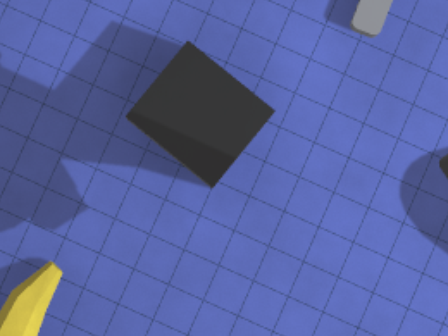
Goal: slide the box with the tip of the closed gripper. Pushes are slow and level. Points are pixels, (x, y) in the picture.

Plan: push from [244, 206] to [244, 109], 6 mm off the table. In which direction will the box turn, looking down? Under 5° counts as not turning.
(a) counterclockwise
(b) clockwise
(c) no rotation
a
